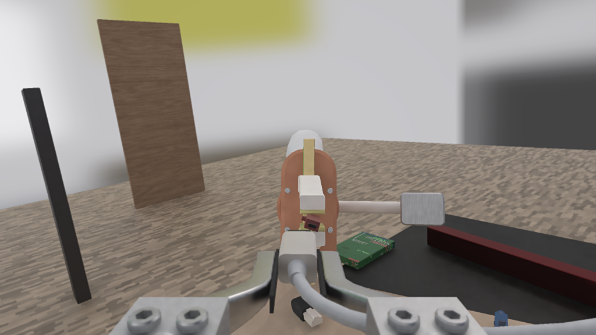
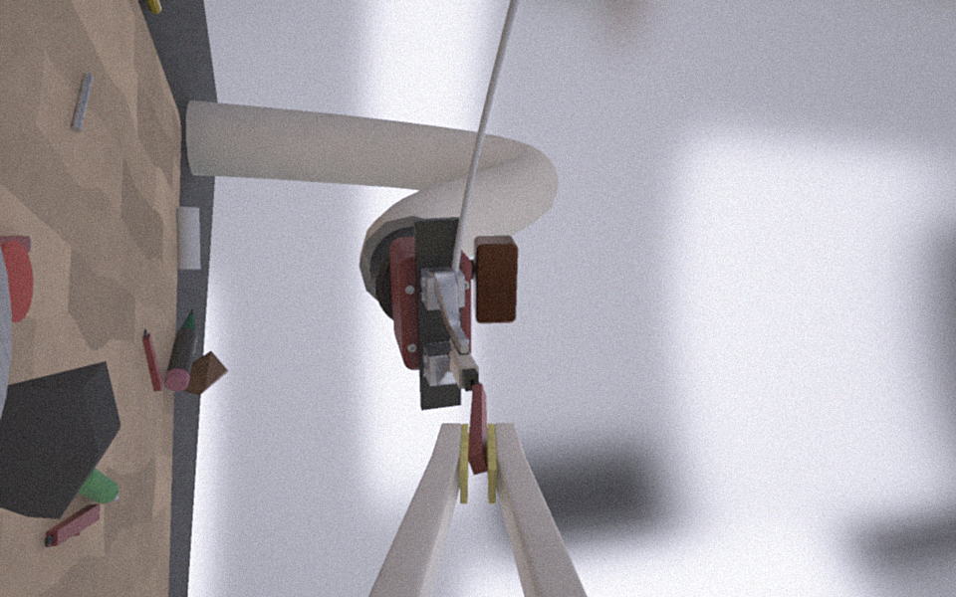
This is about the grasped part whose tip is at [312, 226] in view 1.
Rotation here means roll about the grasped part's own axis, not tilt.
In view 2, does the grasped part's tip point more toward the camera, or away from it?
Away

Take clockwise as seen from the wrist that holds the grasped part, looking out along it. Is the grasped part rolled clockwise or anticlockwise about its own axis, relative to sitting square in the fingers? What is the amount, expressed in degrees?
18° anticlockwise

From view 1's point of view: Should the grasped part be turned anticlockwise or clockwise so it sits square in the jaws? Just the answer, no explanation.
Anticlockwise

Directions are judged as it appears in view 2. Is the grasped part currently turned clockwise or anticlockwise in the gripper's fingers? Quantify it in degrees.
18° anticlockwise
